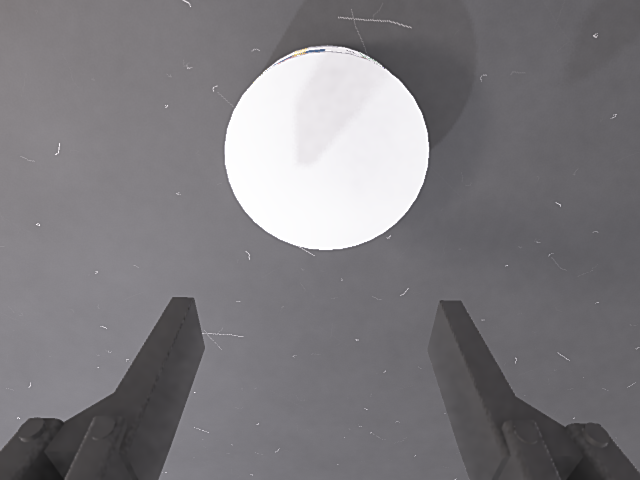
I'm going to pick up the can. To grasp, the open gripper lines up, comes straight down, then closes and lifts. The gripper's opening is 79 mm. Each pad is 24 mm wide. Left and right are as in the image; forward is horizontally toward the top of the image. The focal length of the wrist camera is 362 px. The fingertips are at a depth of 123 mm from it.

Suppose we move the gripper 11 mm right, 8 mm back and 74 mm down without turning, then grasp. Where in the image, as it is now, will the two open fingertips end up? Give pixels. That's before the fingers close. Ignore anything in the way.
[262, 232] and [413, 234]

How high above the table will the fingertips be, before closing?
18 mm

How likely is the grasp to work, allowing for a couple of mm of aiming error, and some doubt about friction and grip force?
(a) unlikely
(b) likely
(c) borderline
a
